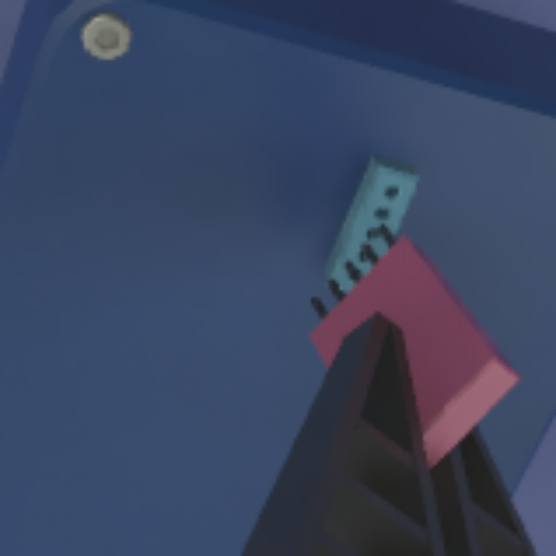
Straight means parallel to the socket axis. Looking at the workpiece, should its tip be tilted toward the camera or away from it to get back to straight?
toward
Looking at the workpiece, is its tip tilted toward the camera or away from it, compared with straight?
away
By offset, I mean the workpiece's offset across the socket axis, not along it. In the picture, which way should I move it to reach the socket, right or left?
right
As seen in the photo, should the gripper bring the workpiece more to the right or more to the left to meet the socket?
It should bring it more to the right.
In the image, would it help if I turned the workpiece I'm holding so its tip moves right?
Yes
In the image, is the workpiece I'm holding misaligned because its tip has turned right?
No
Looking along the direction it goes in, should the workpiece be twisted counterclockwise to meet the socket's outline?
Yes.
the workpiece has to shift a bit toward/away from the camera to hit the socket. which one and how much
toward, 1.0 mm
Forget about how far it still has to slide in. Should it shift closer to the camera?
Yes
